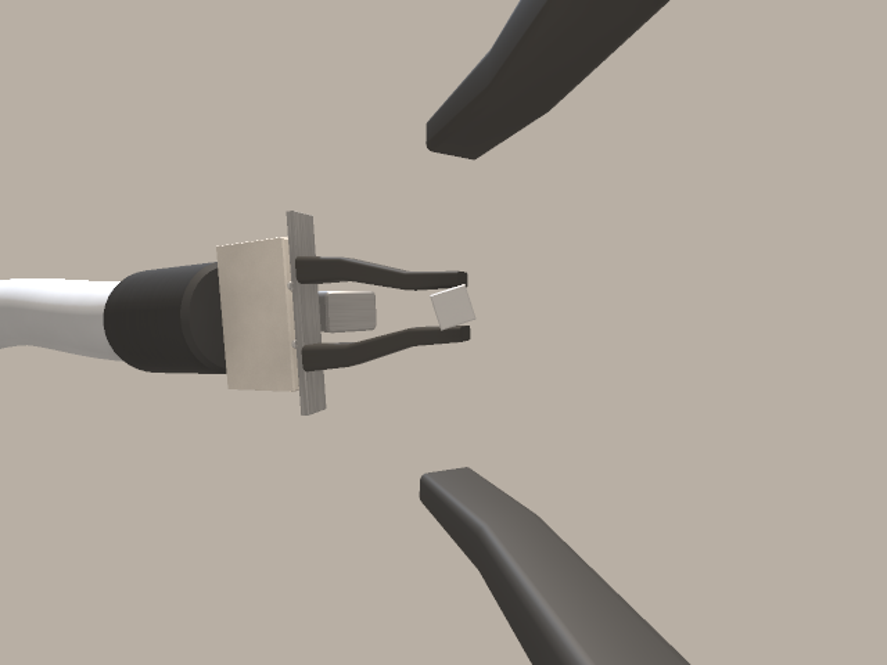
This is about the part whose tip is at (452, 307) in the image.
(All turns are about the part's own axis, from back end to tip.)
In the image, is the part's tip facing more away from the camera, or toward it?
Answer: toward
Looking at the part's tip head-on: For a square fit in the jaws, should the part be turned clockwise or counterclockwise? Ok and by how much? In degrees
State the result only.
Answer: 15° clockwise
